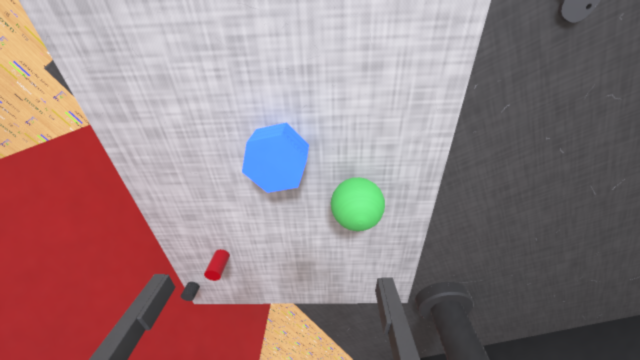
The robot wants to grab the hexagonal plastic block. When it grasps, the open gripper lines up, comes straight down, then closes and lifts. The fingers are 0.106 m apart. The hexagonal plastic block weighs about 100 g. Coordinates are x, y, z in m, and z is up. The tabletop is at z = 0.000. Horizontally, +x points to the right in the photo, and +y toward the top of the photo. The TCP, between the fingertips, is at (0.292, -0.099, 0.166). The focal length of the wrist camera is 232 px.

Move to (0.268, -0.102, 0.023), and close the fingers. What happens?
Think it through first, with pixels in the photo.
Open fingertips: (226, 159) and (327, 160)
Their height above the table: 0.023 m
Way in: clear.
The fingers overlap it by 0.014 m from their tips.
Width at the pads: 0.064 m
Once gripped, the pads press on it about 15° from head-on.
Weight: about 100 g
Center of mass: (276, 157), 0.001 m horizontally from the middle of where it's gripped
The pads can hold that.
Answer: It's held firmly, and lifts cleanly.

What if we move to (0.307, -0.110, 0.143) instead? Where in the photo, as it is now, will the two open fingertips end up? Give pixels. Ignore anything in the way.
(222, 257) and (390, 259)

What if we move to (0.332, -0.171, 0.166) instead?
(265, 346) and (421, 349)
